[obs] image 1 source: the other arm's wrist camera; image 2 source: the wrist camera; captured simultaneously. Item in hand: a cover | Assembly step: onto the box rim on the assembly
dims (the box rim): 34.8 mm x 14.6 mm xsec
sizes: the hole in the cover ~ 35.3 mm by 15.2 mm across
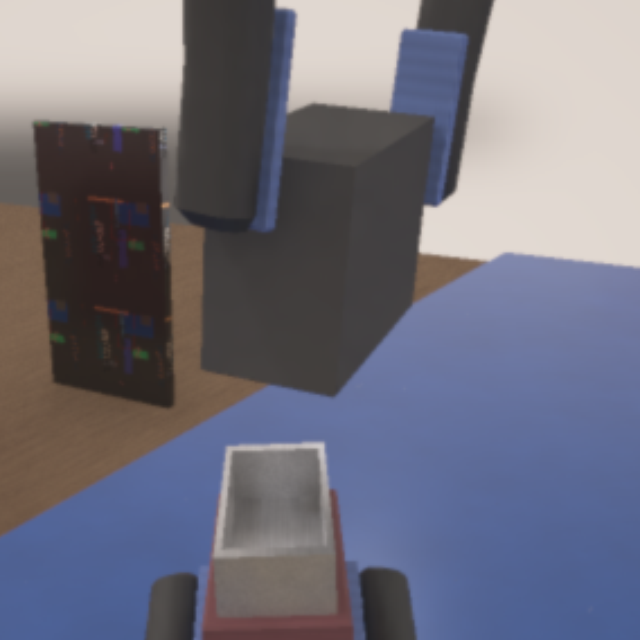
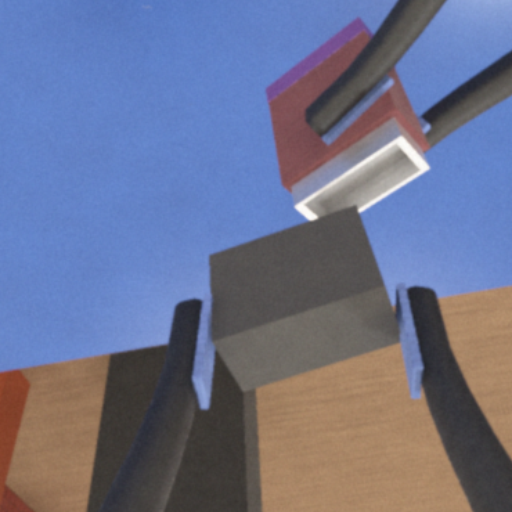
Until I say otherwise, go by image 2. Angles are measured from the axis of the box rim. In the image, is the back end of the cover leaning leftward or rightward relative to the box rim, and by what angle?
Rightward, 2.0°

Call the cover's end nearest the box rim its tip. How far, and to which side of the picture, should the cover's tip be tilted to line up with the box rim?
2.0° to the right

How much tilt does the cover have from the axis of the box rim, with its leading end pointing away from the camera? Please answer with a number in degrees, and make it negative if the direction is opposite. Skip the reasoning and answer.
7.1

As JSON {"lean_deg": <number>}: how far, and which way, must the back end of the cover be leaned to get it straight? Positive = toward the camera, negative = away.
{"lean_deg": -7.1}

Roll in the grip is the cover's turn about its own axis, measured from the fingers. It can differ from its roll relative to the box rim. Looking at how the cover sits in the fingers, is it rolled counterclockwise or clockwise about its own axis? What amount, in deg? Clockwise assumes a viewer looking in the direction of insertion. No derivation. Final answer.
Counterclockwise, 14.4°

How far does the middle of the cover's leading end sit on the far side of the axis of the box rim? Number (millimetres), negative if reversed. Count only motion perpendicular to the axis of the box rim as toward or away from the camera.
3.7

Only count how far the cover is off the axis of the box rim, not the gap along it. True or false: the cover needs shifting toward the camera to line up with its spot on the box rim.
True

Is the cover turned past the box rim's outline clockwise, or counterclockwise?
clockwise

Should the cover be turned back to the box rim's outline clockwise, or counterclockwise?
counterclockwise

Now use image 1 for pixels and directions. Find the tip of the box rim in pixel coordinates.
(274, 493)

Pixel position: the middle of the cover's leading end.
(315, 336)

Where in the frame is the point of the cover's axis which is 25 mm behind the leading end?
(328, 164)

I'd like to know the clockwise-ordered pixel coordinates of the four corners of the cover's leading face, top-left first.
(200, 371), (300, 287), (412, 307), (335, 399)

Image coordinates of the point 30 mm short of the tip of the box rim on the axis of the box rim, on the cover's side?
(264, 274)

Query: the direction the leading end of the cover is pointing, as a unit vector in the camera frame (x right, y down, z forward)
[-0.04, 0.89, 0.46]

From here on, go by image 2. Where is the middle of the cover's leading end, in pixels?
(293, 256)

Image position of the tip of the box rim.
(361, 187)

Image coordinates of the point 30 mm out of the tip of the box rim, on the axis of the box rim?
(386, 271)

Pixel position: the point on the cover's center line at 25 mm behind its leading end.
(307, 326)

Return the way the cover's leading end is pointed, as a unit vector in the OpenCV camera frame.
[-0.11, -0.60, 0.79]

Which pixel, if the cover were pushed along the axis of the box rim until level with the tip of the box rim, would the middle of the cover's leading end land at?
(286, 214)

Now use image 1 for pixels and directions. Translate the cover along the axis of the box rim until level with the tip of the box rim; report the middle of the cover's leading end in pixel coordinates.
(318, 434)

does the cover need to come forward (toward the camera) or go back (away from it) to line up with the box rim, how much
forward, 20.8 mm

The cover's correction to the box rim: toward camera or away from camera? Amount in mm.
Toward camera, 20.8 mm.

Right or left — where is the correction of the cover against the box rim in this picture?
Left

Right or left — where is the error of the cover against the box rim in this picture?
Right
